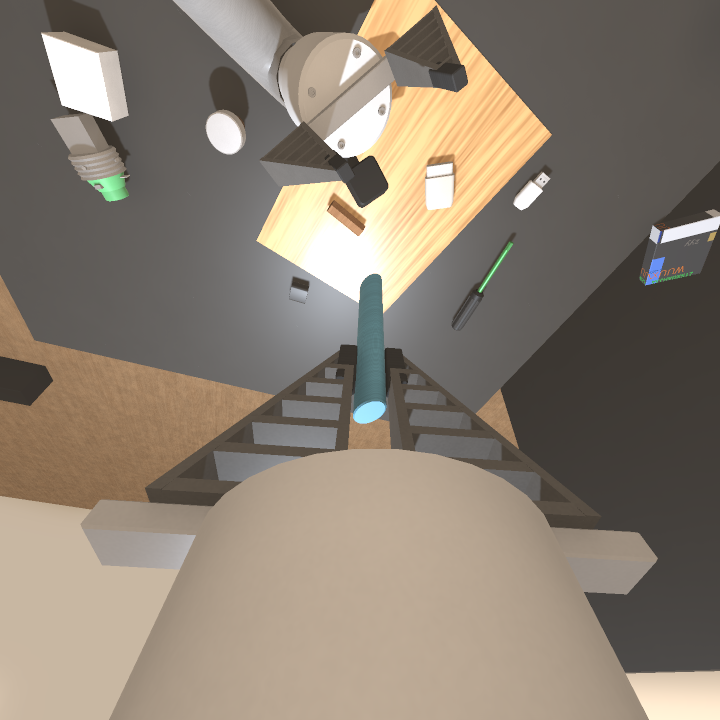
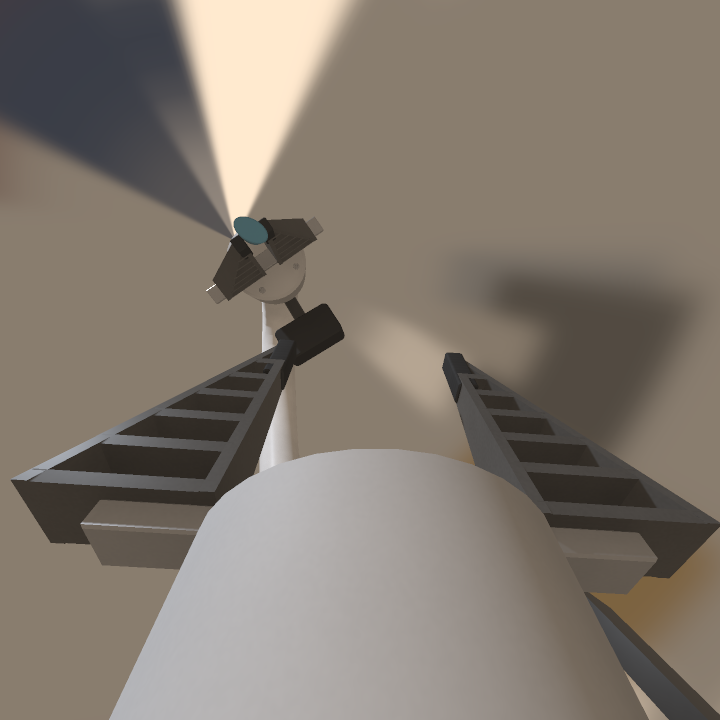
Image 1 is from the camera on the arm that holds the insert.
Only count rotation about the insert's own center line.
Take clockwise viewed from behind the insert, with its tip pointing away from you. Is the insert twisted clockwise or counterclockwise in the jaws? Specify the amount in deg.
29.5° clockwise
